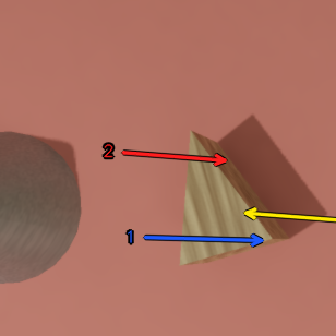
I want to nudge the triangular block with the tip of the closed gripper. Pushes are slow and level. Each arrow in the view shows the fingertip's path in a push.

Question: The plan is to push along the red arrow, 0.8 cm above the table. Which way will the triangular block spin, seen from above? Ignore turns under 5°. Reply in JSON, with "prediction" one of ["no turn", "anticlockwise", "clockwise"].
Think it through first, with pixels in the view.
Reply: The push goes from (123, 152) to (224, 160).
In the view, it goes mostly right.
The center of mass is at (226, 213). Projected to the push's height, it's at (231, 213).
The push's line passes above the center of mass.
Pushing right, above the center of mass, turns it clockwise.
Answer: {"prediction": "clockwise"}
